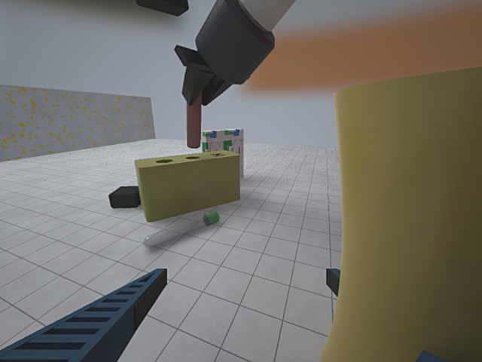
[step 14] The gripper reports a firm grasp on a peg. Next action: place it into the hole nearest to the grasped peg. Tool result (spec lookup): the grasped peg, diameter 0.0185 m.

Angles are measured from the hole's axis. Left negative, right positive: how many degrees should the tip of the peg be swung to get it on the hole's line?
4°
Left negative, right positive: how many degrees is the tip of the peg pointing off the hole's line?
-4°
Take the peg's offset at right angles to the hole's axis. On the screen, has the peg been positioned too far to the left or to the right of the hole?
It has been positioned too far to the right.
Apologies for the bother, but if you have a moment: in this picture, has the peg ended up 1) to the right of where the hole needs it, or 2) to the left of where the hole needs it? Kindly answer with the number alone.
1
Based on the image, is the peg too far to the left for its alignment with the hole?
No
